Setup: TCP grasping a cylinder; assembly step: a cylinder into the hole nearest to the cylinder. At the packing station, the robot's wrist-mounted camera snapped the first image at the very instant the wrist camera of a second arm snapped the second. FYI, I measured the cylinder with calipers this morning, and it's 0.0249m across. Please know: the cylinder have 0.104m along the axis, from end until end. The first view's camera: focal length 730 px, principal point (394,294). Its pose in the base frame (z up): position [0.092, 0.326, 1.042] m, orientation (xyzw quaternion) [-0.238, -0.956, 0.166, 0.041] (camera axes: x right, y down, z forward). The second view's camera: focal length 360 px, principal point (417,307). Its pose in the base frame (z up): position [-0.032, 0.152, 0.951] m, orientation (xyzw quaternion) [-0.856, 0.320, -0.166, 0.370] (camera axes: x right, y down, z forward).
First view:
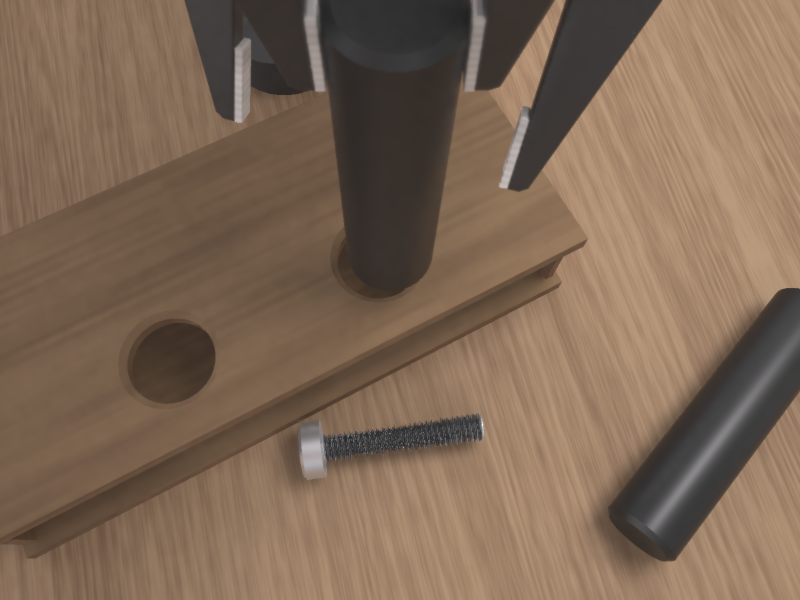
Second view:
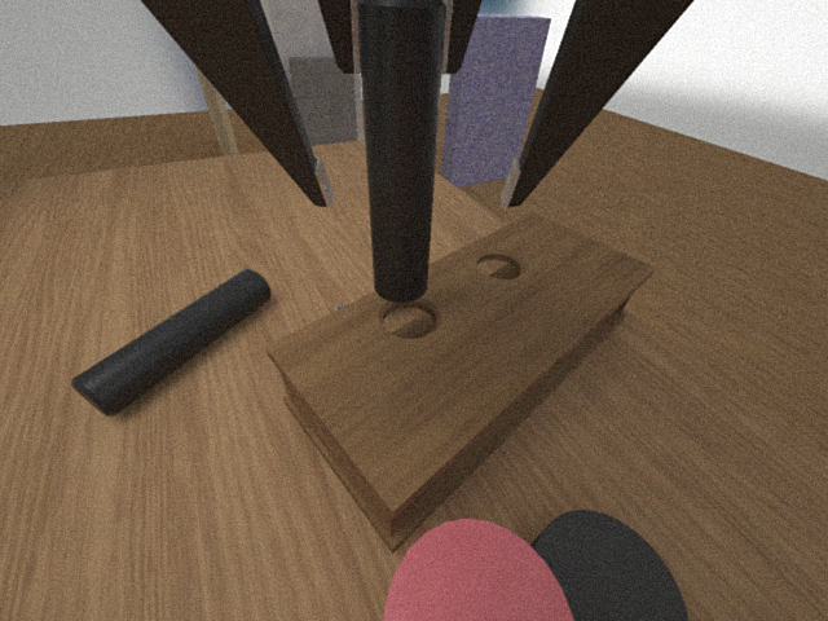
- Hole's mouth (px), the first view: (378,256)
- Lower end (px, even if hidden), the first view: (390,253)
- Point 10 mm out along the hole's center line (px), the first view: (377,243)
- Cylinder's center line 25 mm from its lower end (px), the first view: (390,216)
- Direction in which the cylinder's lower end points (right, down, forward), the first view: [-0.02, 0.34, 0.94]
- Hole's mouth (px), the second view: (409,316)
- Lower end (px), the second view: (400,288)
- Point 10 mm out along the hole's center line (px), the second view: (410,300)
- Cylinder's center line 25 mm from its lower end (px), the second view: (400,242)
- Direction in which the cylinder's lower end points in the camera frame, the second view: [-0.03, 0.74, 0.68]
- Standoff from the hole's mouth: 14 mm
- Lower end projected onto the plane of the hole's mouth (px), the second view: (400,310)
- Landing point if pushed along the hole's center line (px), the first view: (390,271)

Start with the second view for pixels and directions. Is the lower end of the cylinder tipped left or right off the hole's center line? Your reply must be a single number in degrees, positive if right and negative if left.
1

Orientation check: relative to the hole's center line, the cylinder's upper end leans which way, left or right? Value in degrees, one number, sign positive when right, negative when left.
-1

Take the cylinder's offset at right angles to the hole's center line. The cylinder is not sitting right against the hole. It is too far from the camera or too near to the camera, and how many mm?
Too far from the camera, by 4 mm.

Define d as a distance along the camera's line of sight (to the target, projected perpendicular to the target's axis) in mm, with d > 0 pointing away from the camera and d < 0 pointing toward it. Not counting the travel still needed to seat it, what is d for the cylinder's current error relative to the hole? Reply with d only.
4

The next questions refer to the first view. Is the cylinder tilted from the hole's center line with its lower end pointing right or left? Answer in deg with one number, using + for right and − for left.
-1

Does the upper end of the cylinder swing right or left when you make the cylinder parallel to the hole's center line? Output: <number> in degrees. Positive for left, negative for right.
1
